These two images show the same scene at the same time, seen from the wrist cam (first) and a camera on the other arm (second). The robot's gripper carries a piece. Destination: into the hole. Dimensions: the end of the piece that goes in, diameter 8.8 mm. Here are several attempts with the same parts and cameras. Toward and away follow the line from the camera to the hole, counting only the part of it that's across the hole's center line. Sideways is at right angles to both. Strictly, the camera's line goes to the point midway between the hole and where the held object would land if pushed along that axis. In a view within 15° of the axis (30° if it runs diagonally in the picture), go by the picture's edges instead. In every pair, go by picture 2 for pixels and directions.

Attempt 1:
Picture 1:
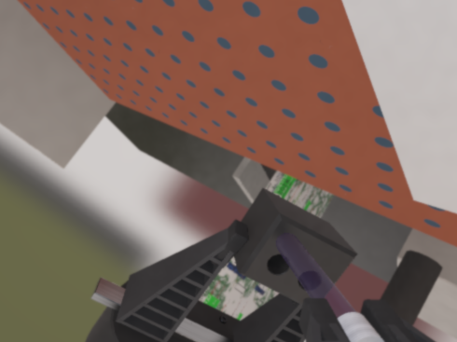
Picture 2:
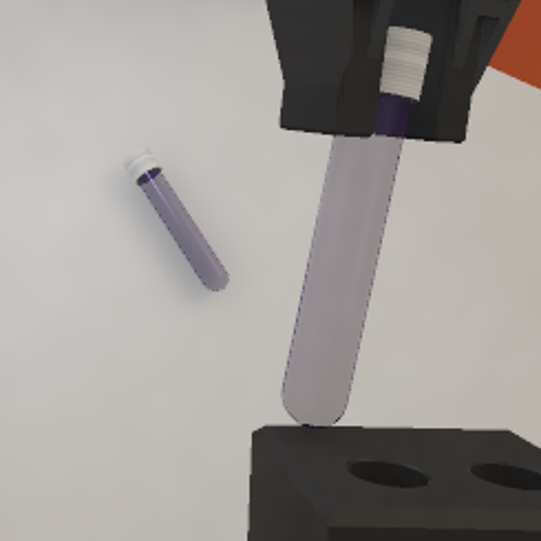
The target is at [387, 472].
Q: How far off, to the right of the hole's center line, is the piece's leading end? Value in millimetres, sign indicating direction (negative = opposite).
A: -10
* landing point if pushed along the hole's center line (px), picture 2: [307, 439]

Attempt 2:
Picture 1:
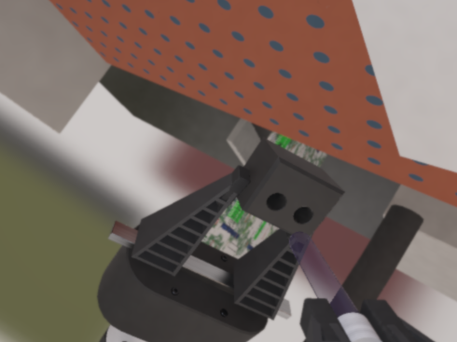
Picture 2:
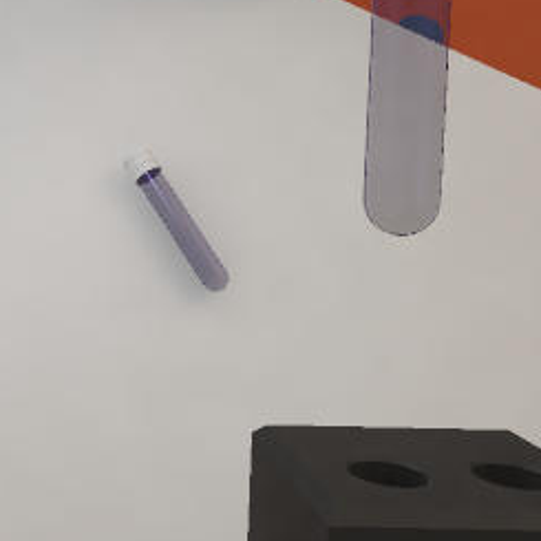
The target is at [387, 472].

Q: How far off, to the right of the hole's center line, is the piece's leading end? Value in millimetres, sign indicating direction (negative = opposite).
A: 0

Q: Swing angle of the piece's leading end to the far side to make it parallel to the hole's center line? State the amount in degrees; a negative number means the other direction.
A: 0
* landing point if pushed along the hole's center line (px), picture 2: [387, 472]

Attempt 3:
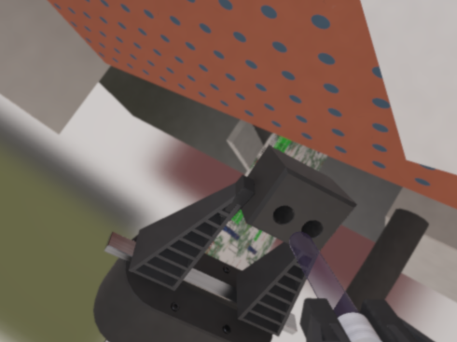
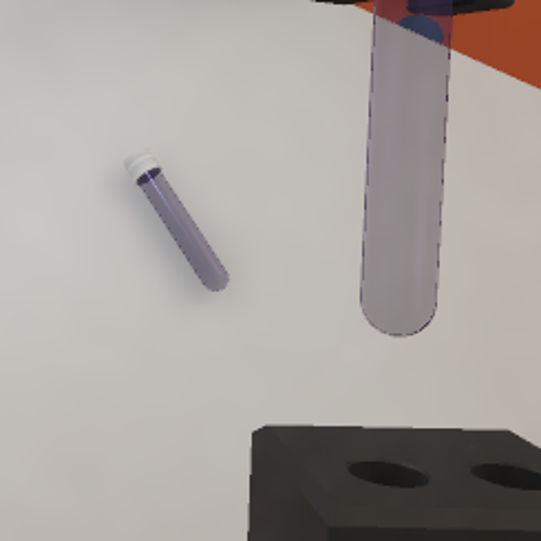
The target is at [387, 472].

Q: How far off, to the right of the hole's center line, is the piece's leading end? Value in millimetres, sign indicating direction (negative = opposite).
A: 0

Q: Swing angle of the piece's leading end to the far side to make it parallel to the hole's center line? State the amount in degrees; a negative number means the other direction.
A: 0
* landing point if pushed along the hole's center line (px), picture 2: [389, 471]

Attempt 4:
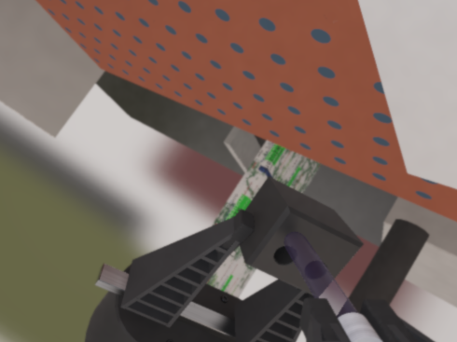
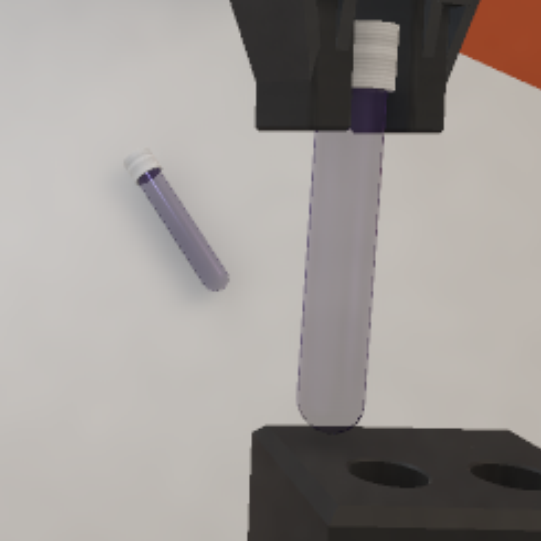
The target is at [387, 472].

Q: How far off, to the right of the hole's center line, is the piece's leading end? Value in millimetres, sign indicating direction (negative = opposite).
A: -7

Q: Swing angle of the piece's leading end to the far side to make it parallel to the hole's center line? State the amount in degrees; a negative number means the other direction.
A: 2
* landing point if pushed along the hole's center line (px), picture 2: [327, 445]

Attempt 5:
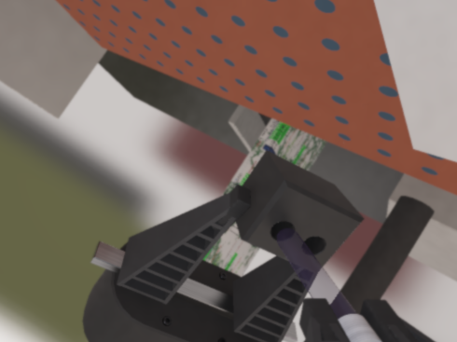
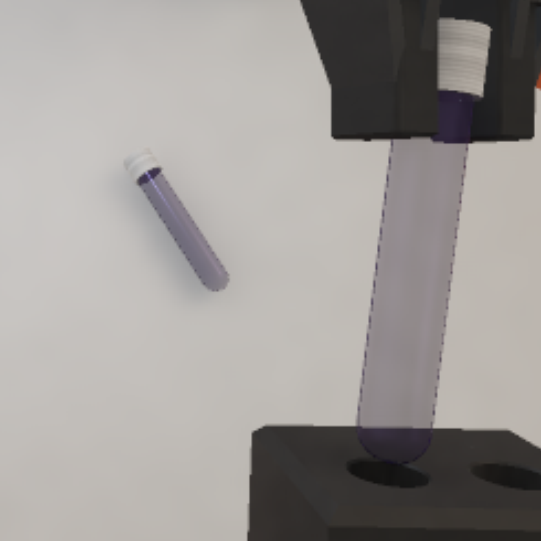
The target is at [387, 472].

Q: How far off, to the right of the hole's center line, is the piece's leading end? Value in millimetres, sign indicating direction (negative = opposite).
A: 0

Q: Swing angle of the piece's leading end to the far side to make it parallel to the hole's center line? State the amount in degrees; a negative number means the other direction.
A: 5
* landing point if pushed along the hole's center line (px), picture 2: [388, 471]

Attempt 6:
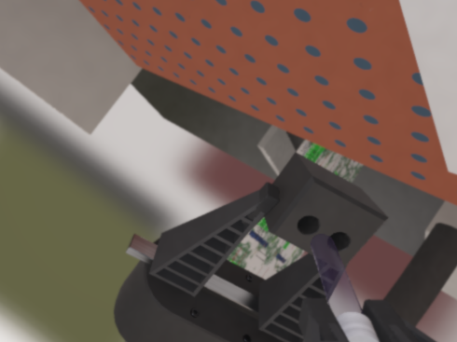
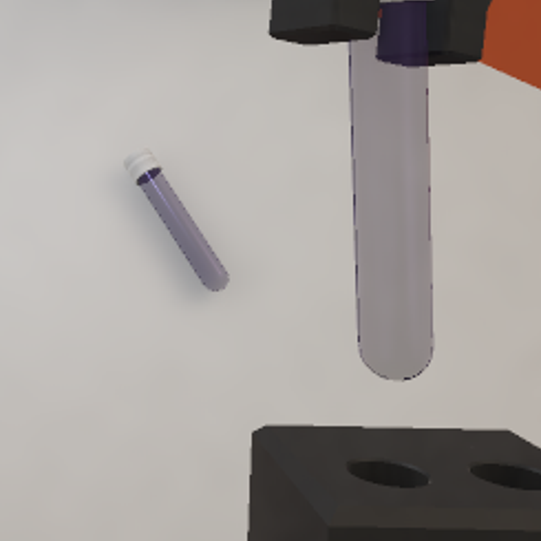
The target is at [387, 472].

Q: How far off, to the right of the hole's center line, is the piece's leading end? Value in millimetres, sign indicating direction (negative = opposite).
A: 0

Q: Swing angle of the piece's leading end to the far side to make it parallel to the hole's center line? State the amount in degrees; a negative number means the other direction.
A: -4
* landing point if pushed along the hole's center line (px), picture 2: [391, 468]
